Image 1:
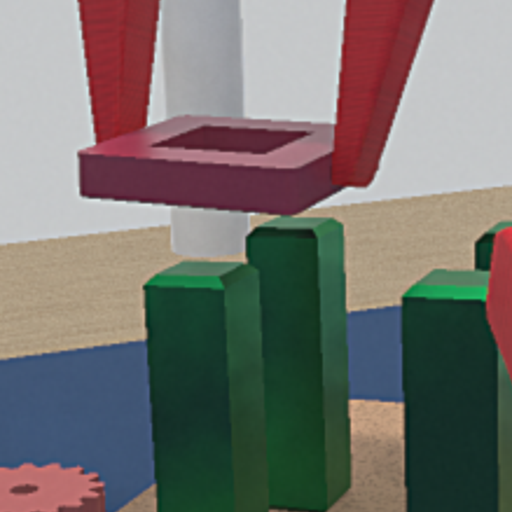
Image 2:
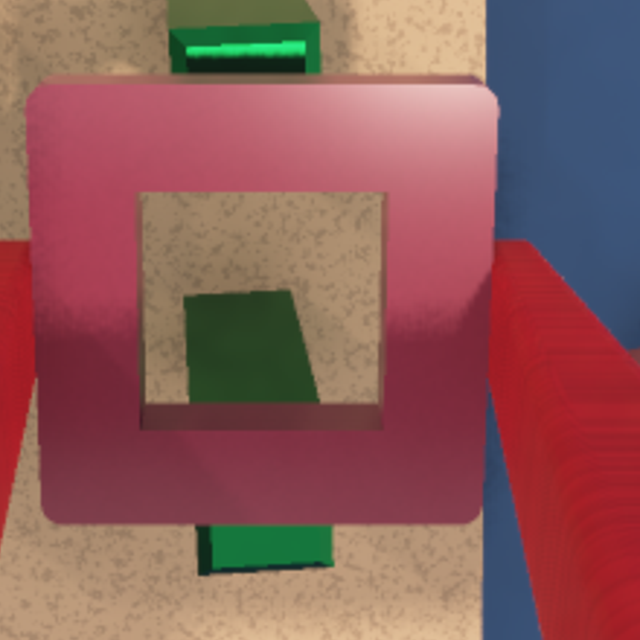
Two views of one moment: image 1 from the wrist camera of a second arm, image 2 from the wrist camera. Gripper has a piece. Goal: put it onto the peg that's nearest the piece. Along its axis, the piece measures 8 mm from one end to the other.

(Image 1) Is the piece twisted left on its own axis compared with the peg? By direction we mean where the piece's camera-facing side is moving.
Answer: Yes
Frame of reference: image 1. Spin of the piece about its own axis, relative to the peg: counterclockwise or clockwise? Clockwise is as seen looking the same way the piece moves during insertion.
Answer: Clockwise
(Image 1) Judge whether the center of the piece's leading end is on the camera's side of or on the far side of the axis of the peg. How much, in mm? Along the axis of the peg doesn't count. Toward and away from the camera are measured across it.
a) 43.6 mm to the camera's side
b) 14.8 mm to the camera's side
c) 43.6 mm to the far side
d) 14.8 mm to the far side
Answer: d
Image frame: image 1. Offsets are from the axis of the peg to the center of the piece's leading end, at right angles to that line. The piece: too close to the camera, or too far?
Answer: Too far
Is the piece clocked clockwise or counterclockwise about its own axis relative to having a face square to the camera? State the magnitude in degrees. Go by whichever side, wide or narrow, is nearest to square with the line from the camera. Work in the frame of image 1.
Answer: Clockwise, 25.3°
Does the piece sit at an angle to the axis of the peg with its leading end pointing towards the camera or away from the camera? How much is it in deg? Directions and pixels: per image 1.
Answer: Away, 3.8°
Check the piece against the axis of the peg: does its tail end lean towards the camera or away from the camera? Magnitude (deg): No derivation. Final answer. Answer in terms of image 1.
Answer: Towards, 3.8°
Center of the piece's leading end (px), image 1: x=233, y=182
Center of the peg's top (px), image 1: x=200, y=268
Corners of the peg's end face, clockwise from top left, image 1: x=155, y=273, x=184, y=260, x=245, y=262, x=218, y=276
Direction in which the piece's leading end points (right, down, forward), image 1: [0.03, 0.96, 0.28]
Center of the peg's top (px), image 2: x=248, y=103
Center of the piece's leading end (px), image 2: x=261, y=291
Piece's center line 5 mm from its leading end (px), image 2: x=261, y=304
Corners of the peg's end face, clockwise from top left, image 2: x=185, y=47, x=305, y=41, x=308, y=158, x=191, y=164
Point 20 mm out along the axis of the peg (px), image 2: x=259, y=145
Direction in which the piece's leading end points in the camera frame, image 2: [0.00, -0.27, 0.96]
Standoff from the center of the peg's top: 12.8 mm
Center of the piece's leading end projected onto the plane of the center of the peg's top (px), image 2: x=254, y=255
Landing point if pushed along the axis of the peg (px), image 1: x=236, y=250
